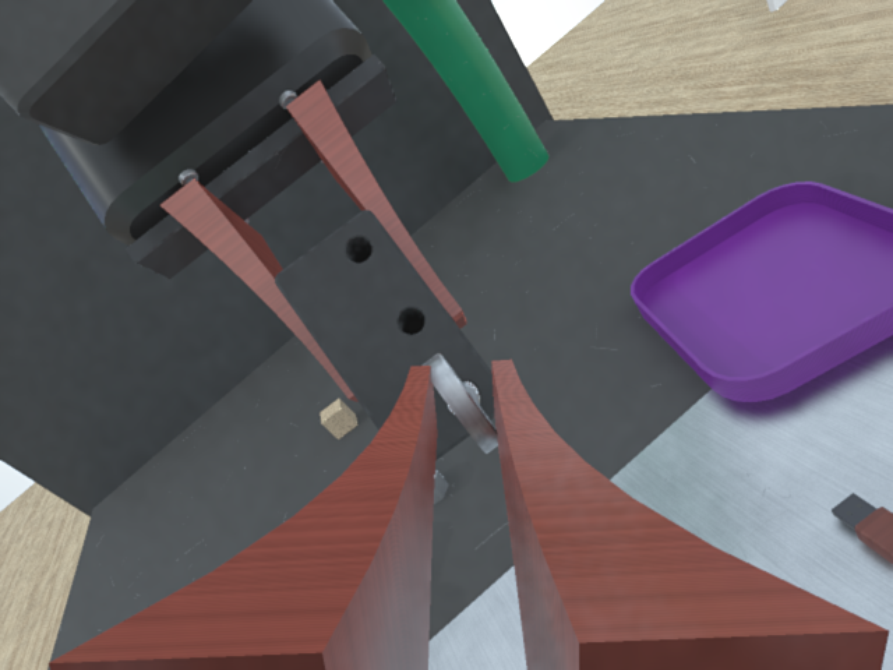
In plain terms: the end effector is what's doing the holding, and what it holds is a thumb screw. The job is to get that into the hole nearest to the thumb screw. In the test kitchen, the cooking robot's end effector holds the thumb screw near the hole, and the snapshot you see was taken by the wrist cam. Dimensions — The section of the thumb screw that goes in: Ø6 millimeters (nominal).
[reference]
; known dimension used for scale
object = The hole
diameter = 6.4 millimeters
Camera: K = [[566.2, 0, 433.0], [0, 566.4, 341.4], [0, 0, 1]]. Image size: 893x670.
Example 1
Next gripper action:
Swing the thumb screw's tail end 2° up in the image, pivoting on its tip. Then push it straight in.
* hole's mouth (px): (466, 395)
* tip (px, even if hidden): (465, 394)
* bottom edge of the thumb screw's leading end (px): (465, 407)
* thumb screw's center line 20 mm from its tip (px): (464, 398)
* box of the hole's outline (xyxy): [452, 381, 479, 409]
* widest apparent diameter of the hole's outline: 28 px
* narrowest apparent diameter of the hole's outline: 27 px
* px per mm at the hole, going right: 4.3
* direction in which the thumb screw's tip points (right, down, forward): [0.07, 0.06, 1.00]
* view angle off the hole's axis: 1°

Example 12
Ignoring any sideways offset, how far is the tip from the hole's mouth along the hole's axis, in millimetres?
Can't tell exactly when looking along the axis: probably 0 to 10 mm. A side view would help.
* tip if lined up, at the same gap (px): (465, 395)
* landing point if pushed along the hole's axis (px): (465, 394)
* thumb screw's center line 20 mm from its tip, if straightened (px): (463, 394)
